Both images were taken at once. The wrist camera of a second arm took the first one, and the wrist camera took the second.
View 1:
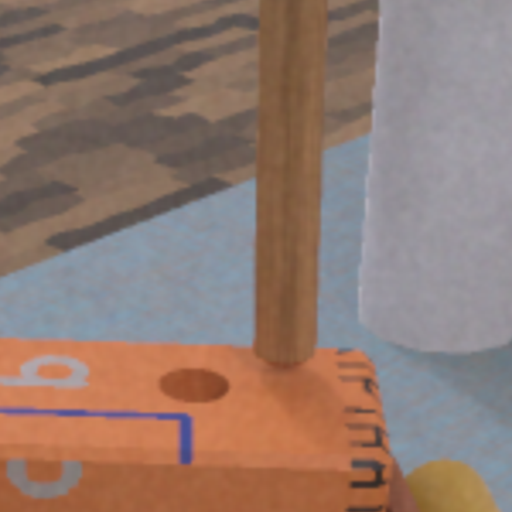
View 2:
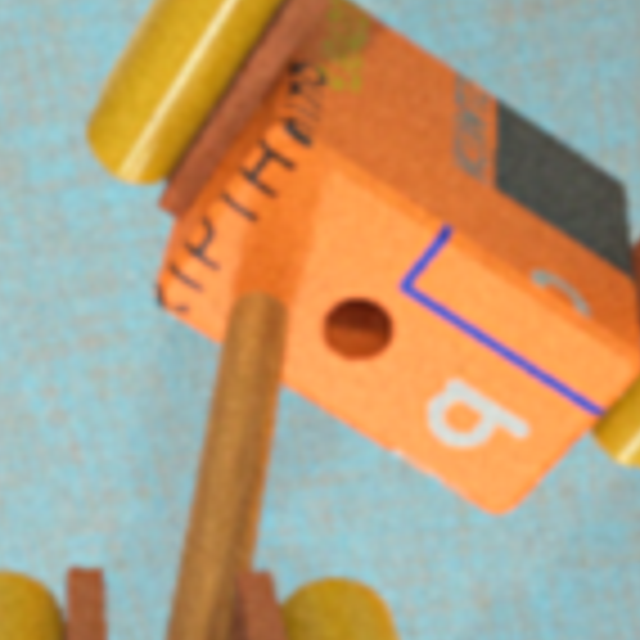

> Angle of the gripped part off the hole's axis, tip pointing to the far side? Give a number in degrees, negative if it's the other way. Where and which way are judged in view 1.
-5
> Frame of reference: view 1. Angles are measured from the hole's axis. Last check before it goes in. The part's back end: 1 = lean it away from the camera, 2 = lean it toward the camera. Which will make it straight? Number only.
2
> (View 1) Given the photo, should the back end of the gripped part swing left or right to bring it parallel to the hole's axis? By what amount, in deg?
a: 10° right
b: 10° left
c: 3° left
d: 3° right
d
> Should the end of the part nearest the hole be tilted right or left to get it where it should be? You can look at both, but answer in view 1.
left
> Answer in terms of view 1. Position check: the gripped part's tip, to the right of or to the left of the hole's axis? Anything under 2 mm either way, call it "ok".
Right
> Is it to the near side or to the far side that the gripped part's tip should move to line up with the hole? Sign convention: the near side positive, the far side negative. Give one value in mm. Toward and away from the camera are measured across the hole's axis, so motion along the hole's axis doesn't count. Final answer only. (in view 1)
3.3
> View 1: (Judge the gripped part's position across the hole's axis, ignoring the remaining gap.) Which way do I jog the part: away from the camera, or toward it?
toward
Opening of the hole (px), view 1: (194, 385)
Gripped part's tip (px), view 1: (284, 359)
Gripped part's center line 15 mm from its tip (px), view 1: (289, 181)
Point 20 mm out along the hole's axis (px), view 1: (206, 150)
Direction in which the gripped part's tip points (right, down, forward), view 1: [0.03, 0.88, 0.47]
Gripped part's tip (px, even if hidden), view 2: (260, 313)
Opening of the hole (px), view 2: (357, 329)
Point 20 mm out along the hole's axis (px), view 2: (342, 460)
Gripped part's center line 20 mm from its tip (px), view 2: (233, 465)
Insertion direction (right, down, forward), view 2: [0.16, -0.57, 0.81]
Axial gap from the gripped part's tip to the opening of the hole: 1.2 mm
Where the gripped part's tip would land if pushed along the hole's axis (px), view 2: (261, 306)
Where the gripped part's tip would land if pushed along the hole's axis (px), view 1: (283, 371)
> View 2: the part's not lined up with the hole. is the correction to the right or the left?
to the right
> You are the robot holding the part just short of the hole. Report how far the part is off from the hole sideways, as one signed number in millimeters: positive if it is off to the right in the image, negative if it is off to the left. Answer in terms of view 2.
-7.9 mm
